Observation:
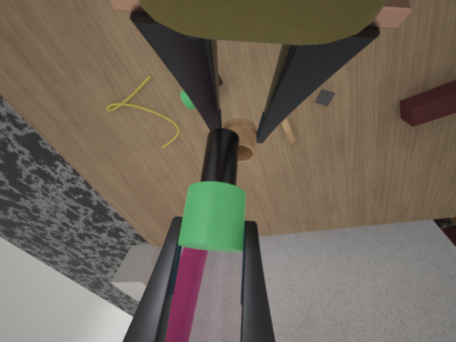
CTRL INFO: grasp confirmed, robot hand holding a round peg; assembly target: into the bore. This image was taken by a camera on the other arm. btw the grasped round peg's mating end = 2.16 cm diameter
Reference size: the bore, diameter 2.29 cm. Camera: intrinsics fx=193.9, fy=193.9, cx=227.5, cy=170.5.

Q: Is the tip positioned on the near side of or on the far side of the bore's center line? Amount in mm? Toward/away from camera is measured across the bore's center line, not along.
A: near side, 17.8 mm
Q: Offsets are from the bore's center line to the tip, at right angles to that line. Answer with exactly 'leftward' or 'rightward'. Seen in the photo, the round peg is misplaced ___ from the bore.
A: leftward
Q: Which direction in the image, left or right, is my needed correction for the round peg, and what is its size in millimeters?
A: Right, 11.0 mm
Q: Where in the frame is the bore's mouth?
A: (237, 153)
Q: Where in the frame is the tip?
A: (223, 138)
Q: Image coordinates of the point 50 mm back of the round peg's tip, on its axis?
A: (214, 211)
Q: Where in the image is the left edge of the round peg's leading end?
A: (207, 136)
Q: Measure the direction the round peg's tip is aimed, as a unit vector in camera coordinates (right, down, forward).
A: [0.09, -0.89, 0.44]
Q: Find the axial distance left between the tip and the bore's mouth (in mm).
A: 0.2 mm
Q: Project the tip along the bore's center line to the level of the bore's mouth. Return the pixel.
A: (223, 138)
